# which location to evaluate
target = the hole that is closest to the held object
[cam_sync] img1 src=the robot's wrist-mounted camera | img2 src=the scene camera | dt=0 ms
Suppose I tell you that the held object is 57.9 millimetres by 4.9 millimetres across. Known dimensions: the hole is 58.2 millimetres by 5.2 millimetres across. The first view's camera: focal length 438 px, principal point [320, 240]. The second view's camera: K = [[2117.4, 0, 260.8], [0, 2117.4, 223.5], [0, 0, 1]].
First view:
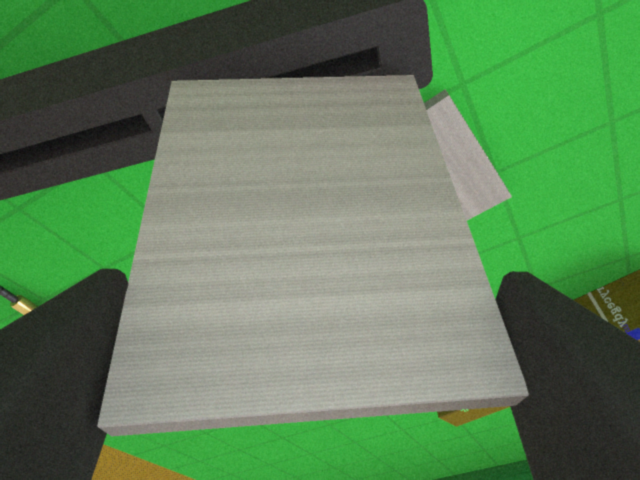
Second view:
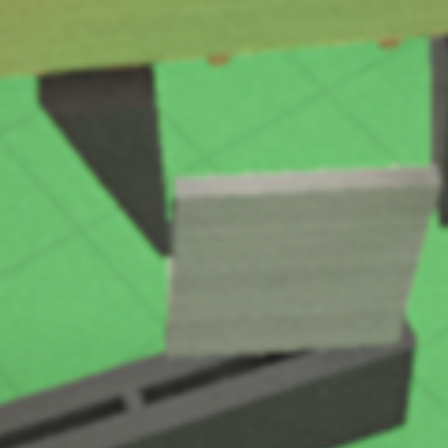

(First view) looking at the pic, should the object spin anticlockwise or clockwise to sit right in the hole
anticlockwise
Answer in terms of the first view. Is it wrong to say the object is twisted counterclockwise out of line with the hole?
Yes
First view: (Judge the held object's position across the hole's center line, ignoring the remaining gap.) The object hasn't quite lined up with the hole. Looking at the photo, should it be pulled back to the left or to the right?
It should be pulled back to the left.
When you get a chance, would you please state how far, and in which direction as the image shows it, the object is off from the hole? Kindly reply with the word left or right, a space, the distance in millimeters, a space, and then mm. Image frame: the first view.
right 7 mm
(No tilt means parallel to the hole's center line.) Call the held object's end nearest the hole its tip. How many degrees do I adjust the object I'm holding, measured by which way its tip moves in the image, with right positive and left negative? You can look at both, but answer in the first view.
3°
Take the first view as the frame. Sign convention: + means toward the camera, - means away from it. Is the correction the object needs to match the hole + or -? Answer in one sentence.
The correction is -.
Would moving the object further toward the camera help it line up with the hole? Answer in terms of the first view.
No
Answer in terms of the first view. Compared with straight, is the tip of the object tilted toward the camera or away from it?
The tip is tilted 8° toward the camera.
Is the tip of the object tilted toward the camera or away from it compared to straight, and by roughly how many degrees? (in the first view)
Toward the camera, 8°
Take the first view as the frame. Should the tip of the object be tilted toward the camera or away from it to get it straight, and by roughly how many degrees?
Away from the camera, 8°
